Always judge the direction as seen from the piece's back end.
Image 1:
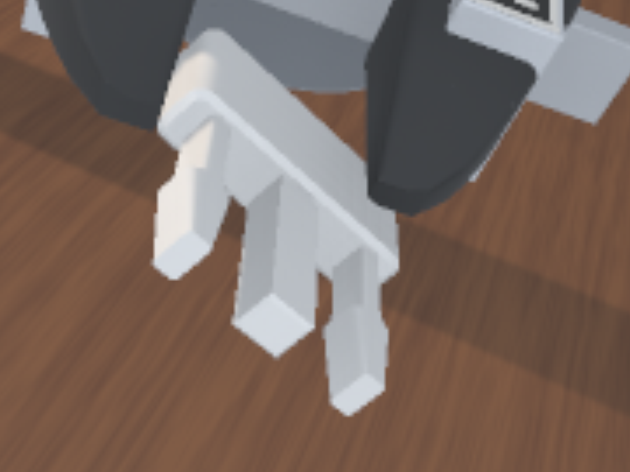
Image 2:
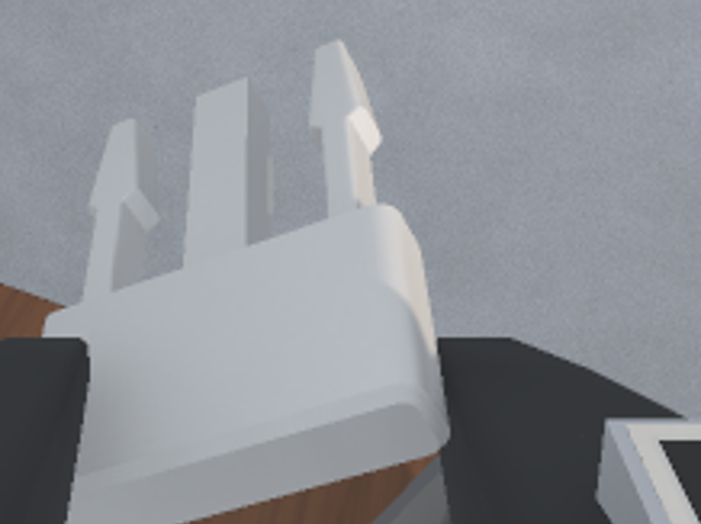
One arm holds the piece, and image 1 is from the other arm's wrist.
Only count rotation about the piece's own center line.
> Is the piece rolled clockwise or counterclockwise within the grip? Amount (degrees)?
Counterclockwise, 26°
